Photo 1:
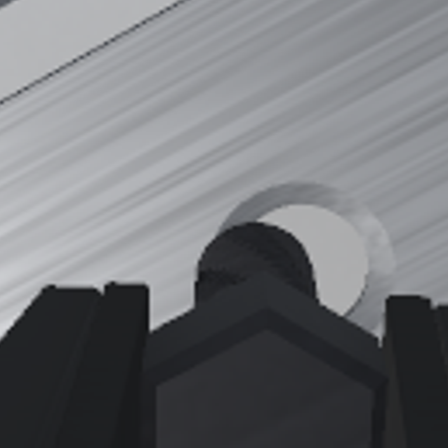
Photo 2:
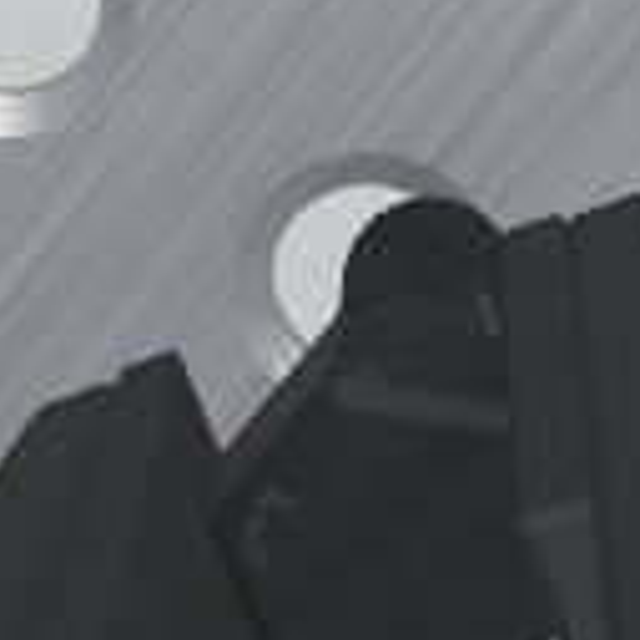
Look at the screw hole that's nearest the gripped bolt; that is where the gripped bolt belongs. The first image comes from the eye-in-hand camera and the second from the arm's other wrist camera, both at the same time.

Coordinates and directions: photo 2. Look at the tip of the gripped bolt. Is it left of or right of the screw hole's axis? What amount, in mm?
Right, 2.9 mm
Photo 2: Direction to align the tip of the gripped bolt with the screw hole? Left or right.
Left
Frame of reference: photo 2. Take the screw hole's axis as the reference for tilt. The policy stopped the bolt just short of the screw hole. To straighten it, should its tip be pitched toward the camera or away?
Its tip should be pitched away from the camera.
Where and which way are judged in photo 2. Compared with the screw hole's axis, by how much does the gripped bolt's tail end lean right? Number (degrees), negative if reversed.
-1
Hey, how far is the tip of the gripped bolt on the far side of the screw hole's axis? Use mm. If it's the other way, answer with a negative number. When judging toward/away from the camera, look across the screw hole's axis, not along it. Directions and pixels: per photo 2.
-1.1
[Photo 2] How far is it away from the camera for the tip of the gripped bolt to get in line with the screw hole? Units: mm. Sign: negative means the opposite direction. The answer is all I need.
+1.1
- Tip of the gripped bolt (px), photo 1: (254, 278)
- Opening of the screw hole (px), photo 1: (301, 274)
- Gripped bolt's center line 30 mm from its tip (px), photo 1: (262, 438)
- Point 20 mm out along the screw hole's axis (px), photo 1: (301, 374)
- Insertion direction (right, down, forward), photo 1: [0.06, -0.38, 0.93]
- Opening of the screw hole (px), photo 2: (368, 286)
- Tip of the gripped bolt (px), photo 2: (431, 276)
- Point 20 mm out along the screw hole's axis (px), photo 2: (354, 439)
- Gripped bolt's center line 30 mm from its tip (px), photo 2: (403, 548)
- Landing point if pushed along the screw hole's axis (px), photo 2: (431, 266)
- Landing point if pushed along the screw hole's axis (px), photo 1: (254, 271)
